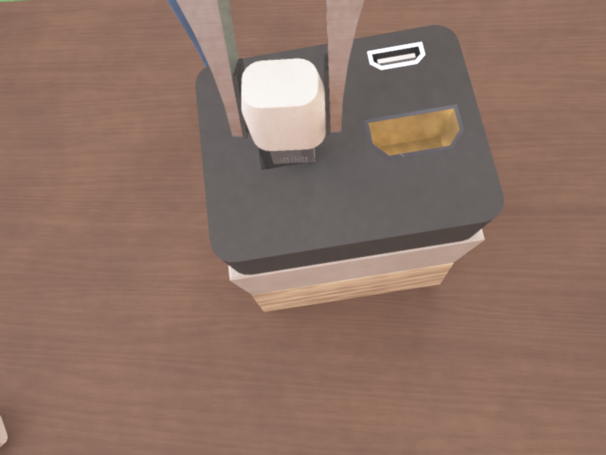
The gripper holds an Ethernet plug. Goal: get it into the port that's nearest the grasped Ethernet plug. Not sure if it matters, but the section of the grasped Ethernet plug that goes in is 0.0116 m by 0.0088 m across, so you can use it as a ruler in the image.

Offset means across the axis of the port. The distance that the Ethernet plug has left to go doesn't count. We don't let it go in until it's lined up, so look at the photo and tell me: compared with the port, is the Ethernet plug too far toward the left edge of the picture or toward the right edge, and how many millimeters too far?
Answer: Toward the right edge, 4.1 mm
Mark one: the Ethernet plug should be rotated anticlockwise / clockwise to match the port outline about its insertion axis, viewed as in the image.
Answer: anticlockwise
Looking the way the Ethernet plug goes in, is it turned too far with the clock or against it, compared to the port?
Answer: With it
